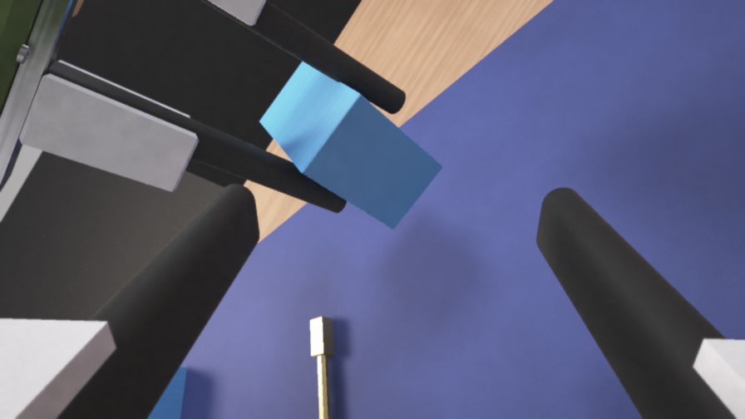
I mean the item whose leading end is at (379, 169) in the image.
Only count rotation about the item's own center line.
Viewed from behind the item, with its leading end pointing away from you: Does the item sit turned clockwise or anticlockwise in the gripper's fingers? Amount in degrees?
Anticlockwise, 9°
